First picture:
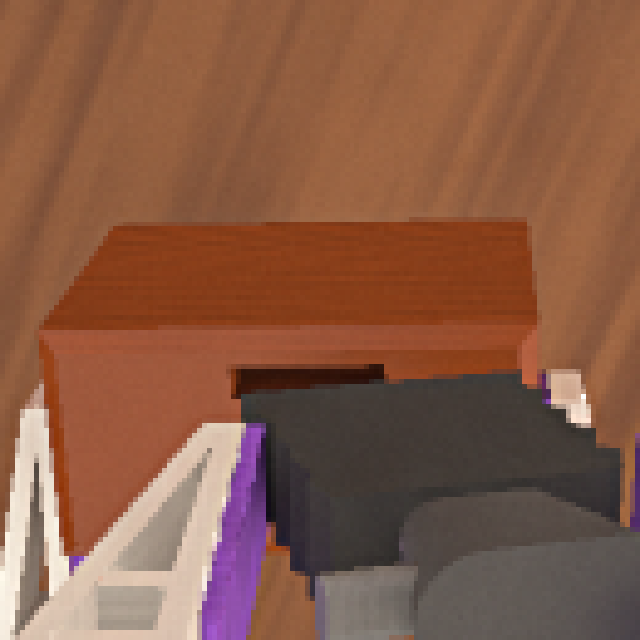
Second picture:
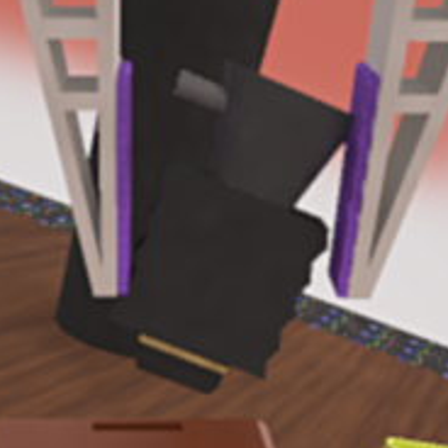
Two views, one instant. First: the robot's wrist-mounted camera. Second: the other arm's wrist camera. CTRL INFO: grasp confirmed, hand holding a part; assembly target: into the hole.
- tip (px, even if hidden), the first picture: x=361, y=408
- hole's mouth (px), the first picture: x=308, y=382
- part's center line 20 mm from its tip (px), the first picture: x=432, y=483
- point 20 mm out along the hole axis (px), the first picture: x=288, y=458
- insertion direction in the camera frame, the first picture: [-0.01, -0.36, 0.93]
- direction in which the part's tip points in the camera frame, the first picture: [-0.36, -0.33, 0.87]
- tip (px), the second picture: x=172, y=379
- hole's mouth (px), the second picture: x=137, y=426
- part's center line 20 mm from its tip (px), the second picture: x=220, y=265
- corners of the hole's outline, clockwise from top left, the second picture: x=93, y=422, x=181, y=422, x=182, y=430, x=92, y=430
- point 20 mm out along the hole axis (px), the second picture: x=138, y=310
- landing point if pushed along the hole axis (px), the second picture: x=171, y=425
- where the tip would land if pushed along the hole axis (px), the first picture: x=366, y=379
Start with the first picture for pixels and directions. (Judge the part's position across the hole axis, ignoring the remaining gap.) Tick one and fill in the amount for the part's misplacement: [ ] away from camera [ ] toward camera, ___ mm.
Toward camera, 1.6 mm
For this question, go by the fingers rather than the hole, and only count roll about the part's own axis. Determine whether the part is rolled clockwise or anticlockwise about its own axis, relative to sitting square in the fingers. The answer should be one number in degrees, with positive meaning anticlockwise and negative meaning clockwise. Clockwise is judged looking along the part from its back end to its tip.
-0.8
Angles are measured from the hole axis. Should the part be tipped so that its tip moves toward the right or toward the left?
Its tip should move toward the right.
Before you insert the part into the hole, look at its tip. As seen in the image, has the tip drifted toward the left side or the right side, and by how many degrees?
The left side, 20.0 degrees
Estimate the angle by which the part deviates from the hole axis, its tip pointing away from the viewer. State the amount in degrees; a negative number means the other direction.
5.3
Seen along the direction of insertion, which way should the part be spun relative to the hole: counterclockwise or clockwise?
It should be spun counterclockwise.
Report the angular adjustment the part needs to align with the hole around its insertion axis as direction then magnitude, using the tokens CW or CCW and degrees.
CCW 3.3
